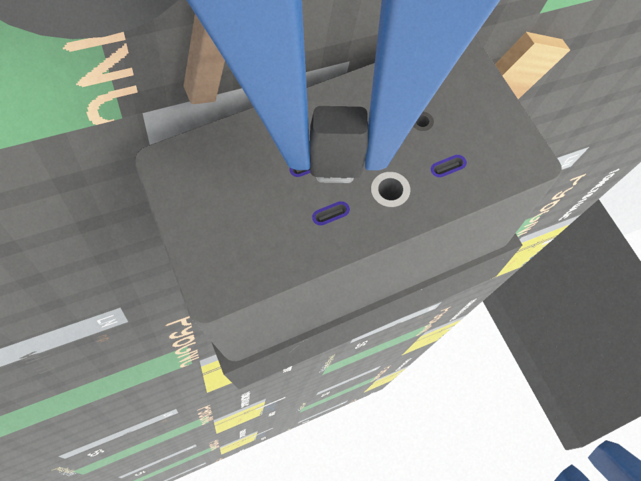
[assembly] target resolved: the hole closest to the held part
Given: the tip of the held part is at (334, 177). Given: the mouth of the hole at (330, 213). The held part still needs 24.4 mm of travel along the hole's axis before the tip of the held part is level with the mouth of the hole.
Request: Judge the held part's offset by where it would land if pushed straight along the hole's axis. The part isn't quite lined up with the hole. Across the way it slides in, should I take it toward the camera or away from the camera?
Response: away

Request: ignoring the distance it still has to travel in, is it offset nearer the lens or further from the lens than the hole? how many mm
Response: nearer the lens, 3 mm

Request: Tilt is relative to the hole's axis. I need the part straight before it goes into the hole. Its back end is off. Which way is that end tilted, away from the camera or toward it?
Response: Toward the camera.

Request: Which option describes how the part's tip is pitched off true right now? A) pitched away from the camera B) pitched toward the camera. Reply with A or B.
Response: A

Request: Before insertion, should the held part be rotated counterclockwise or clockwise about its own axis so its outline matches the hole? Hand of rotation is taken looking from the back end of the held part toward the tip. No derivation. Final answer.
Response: counterclockwise

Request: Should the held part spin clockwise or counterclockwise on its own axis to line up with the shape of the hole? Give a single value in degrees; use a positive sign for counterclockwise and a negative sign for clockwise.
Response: 24

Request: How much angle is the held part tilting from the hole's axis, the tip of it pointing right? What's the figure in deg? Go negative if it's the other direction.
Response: -2

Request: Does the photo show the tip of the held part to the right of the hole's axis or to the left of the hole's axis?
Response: right

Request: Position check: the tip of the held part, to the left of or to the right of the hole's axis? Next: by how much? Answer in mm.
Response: 1 mm right

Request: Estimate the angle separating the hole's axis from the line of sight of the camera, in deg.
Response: 25

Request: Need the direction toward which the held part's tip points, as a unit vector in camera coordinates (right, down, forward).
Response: [-0.02, 0.28, 0.96]

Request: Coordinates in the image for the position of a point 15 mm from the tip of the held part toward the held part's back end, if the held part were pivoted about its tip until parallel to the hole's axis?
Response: (335, 142)

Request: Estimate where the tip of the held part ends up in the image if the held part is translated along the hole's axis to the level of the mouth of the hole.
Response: (333, 222)

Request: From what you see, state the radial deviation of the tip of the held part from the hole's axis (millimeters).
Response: 3
